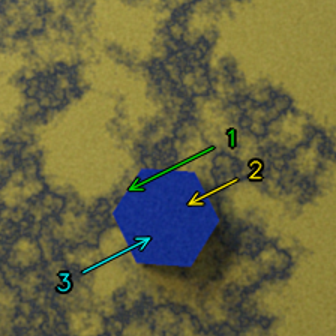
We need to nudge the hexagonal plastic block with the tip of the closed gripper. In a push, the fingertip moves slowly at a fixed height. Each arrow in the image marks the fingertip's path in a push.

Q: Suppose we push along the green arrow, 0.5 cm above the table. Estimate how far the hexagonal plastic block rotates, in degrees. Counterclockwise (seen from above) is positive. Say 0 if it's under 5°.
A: 48

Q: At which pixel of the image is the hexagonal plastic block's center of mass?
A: [164, 216]

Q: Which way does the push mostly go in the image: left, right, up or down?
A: left

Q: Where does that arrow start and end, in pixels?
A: From [213, 147] to [129, 189]
